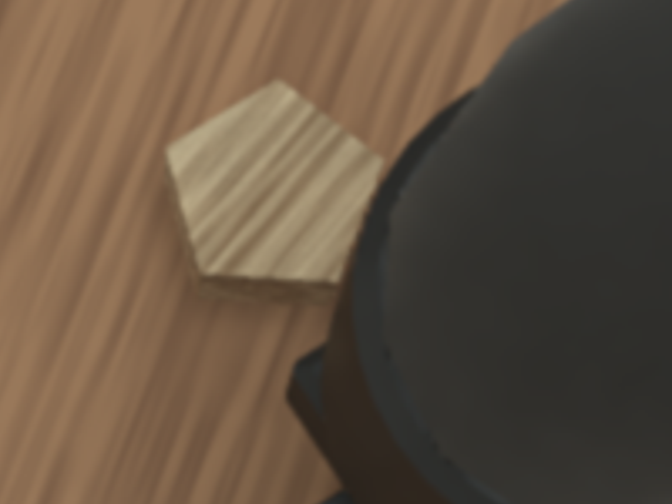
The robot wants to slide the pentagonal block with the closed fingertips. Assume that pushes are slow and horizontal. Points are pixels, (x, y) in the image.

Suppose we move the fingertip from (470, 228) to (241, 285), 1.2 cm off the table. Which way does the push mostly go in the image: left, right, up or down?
left

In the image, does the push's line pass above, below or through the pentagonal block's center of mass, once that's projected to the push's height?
Below it

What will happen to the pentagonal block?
It slides, and turns clockwise by about 45° (seen from above).
